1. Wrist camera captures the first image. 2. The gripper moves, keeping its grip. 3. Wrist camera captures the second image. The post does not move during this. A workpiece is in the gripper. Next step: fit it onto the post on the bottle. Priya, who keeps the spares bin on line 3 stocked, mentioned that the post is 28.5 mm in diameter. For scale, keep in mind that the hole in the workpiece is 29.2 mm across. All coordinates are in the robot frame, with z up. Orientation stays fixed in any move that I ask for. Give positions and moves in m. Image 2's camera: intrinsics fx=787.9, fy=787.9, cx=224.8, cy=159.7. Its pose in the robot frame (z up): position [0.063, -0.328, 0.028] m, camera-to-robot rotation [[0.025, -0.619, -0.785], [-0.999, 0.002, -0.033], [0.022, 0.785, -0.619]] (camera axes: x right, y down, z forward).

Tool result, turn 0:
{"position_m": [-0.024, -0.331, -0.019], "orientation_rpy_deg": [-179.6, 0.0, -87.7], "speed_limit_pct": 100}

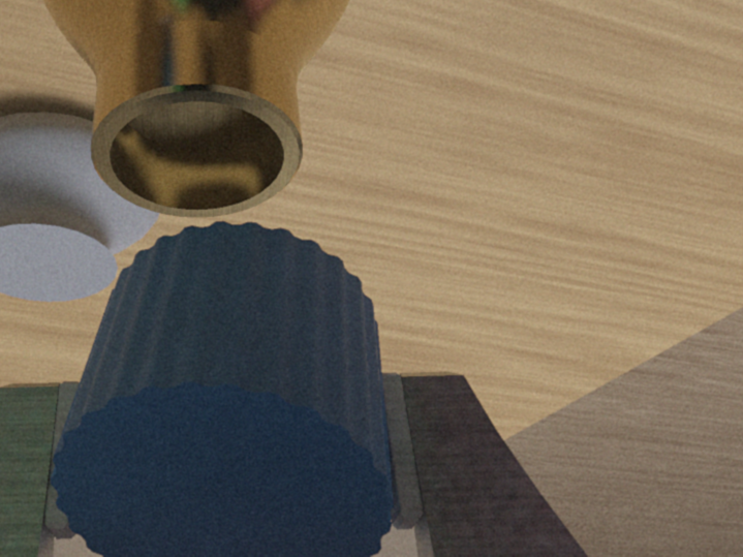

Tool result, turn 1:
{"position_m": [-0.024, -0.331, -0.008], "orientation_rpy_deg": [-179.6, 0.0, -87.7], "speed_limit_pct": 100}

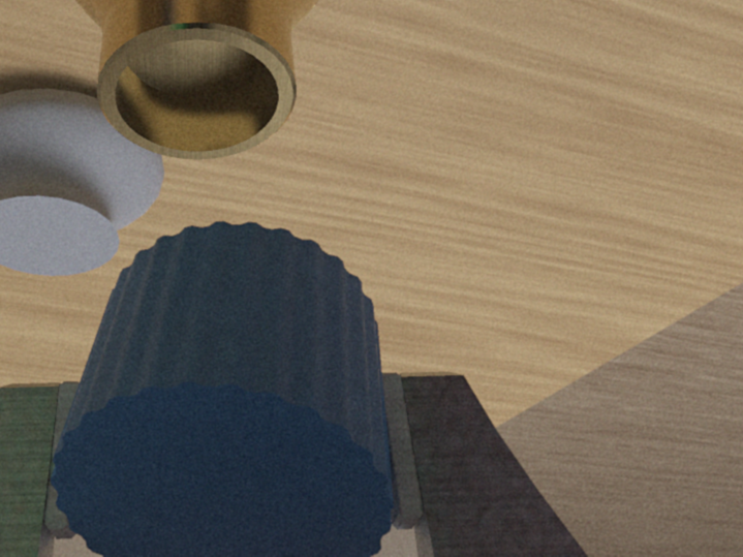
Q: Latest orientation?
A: [-179.6, 0.0, -87.7]

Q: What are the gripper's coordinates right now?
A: [-0.024, -0.331, -0.008]

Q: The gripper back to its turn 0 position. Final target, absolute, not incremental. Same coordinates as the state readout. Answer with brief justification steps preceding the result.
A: Now at [-0.024, -0.331, -0.008]
Move by [0.000, 0.000, -0.011]
x: -0.024 + 0.000 = -0.024
y: -0.331 + 0.000 = -0.331
z: -0.008 - 0.011 = -0.019
Answer: [-0.024, -0.331, -0.019]
